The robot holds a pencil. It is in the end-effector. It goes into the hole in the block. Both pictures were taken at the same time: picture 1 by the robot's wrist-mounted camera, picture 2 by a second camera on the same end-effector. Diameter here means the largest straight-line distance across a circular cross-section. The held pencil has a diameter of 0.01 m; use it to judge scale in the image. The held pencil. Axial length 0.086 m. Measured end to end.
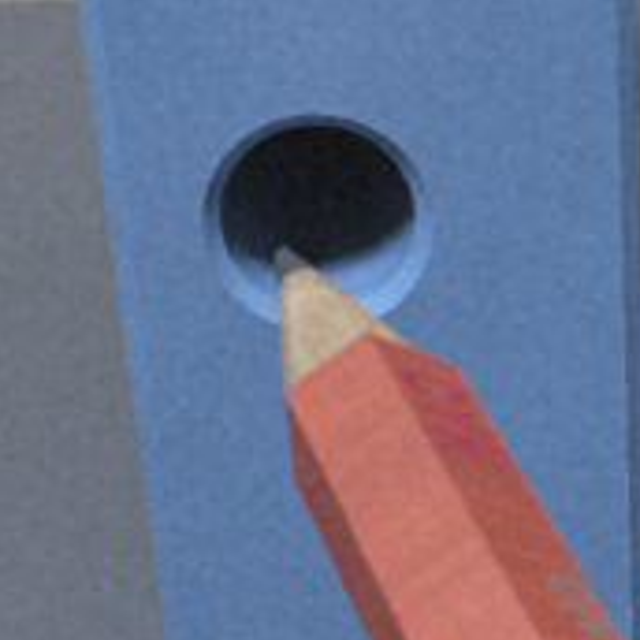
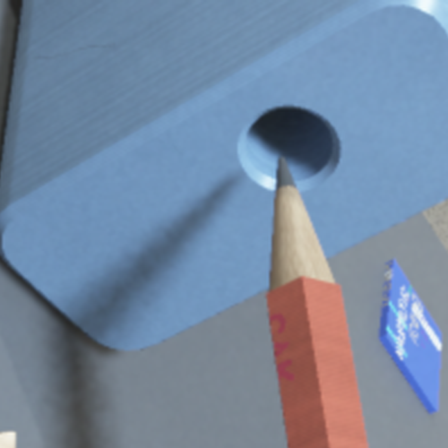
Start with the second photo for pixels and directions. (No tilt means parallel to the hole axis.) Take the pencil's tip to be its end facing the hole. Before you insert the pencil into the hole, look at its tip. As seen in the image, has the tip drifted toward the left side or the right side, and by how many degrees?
The left side, 6 degrees

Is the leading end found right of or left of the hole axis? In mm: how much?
left, 1.1 mm

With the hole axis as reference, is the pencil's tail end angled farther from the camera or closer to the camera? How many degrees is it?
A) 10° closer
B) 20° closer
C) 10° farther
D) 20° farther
C

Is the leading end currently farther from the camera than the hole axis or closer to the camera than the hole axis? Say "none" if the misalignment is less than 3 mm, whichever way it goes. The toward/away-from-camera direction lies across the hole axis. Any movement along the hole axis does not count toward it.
none
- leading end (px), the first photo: (284, 256)
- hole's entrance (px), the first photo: (318, 225)
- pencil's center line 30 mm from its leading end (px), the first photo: (419, 507)
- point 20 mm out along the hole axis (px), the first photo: (326, 384)
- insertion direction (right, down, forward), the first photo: [-0.12, -0.60, 0.79]
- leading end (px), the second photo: (281, 160)
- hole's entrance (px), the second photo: (289, 150)
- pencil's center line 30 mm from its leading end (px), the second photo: (314, 367)
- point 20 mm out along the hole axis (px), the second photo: (292, 263)
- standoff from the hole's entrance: 3.9 mm
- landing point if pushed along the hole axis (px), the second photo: (280, 139)
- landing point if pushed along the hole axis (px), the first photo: (283, 227)

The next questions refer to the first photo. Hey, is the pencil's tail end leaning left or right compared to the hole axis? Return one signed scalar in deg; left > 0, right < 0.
-12
